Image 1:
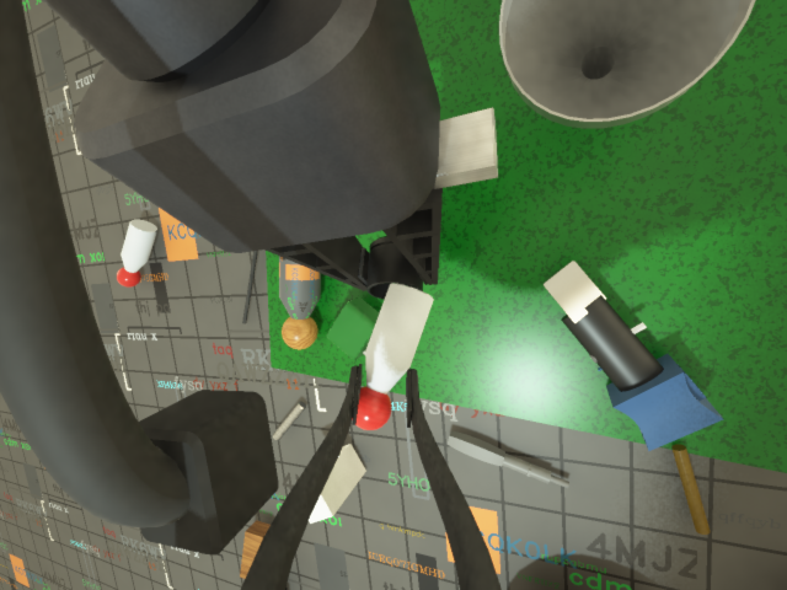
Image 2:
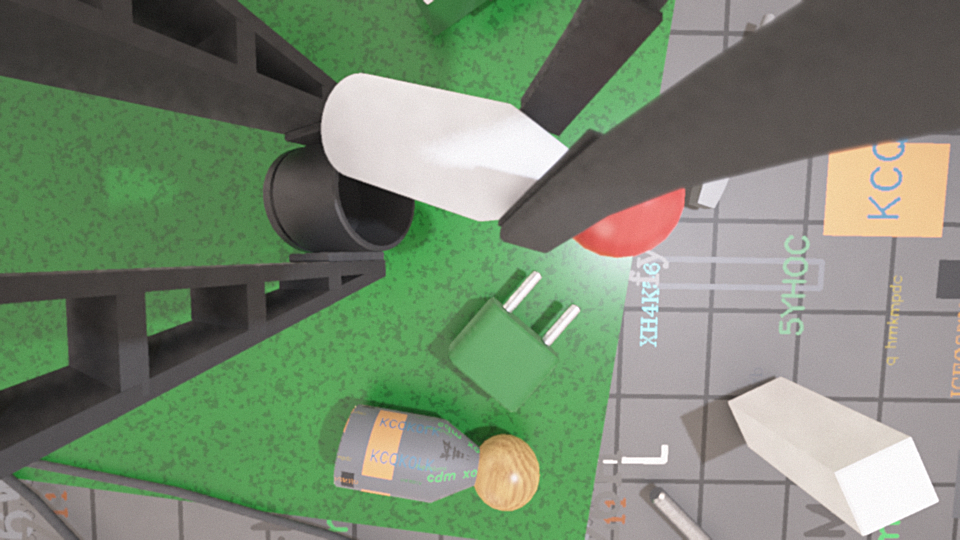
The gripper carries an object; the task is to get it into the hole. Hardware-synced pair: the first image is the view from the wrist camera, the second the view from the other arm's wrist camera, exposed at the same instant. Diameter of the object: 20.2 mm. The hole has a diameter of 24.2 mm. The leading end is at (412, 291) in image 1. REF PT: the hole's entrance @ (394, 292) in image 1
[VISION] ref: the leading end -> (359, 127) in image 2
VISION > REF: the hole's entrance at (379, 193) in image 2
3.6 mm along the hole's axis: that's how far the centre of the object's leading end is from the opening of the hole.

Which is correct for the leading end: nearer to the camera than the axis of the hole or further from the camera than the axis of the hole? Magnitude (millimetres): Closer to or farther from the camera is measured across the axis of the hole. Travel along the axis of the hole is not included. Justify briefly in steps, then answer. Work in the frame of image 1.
Image 1: leading end at (412, 291), hole at (394, 292)
Image 2: leading end at (359, 127), hole at (379, 193)
Let g be the gap along the axis, d the offset away from image 1's camera, and s the offset to the right in image 1
s ≈ 8.0 mm
In image 1 it looks -0.9 mm out along the axis: 0.94 g + 0.33 d - 0.01 s = -0.9
In image 2 it looks -13.5 mm across the axis (down is positive): 0.53 d - 0.85 s = -13.5
Solving: g = 3.6 mm, d = -12.6 mm
=> 12.6 mm nearer
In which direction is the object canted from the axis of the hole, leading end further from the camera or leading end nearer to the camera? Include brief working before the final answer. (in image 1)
If it were straight, the object would be seen about 70° from end-on
It's seen about 82° from end-on
Its tail end leans 82 - 70 = 12° further from the camera, so its leading end points nearer to the camera
=> nearer
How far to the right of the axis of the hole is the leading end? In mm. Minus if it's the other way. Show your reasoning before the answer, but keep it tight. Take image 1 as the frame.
Leading end at (412, 291), hole at (394, 292)
Gap along the axis ≈ 3.6 mm
Pushed straight in, it lands at (412, 283)
Its miss has a component of 17.4 px to the right
Scale that way ≈ 2.18 px/mm
Offset = 17.4 / 2.18 = 8.0 mm
=> 8.0
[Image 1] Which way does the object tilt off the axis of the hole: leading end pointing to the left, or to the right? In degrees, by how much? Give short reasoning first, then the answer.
Leading end at (412, 291)
50 mm back along its center line: (372, 400)
If it were straight, that would be at (408, 409)
The difference has a component of 36.9 px to the left
At about 2.44 px/mm, that's 36.9 / 2.44 = 15.1 mm
Its tail end leans asin(15.1 / 50) = 18° that way, so its leading end points to the right
=> 18° right
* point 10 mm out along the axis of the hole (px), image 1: (393, 312)
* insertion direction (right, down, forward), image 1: [0.05, -0.94, 0.33]
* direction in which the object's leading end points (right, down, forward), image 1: [0.34, -0.93, 0.12]
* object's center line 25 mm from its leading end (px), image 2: (463, 156)
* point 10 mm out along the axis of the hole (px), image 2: (414, 188)
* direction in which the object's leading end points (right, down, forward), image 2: [-0.86, -0.33, 0.38]
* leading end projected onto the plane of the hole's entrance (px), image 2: (347, 130)
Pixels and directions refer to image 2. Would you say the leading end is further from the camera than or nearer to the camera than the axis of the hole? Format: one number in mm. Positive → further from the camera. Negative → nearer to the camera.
-5.3
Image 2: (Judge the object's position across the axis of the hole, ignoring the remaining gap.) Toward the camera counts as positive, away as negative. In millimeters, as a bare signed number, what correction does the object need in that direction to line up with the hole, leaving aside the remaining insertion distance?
-5.3
